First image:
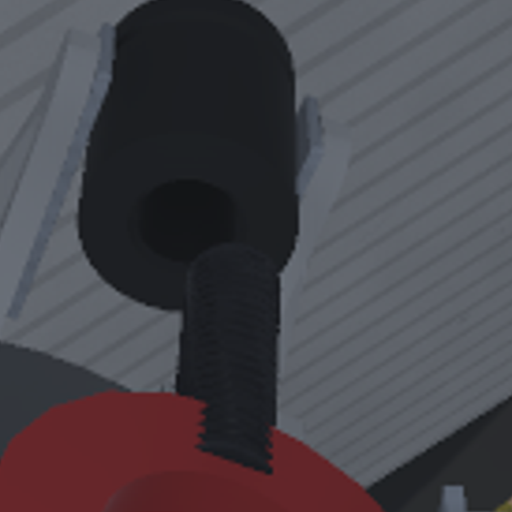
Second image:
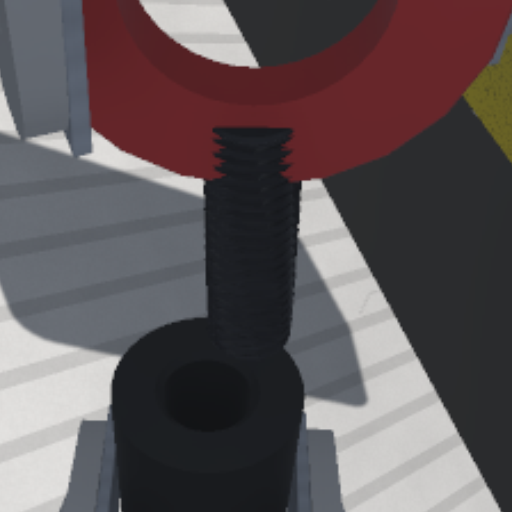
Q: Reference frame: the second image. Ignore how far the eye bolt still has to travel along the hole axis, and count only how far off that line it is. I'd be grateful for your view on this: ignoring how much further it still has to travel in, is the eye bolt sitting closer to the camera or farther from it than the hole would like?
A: farther
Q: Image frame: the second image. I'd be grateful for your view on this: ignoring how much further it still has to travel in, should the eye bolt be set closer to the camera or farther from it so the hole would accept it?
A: closer
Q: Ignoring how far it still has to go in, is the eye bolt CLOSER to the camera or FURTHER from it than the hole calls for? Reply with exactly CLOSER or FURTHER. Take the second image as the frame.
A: FURTHER
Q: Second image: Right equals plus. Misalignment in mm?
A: 4 mm
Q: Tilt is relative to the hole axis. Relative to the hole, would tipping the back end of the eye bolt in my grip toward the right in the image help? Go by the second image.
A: Yes
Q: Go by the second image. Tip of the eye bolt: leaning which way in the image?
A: Right
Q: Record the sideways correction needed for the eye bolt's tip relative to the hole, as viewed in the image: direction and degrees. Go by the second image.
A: Left, 2°
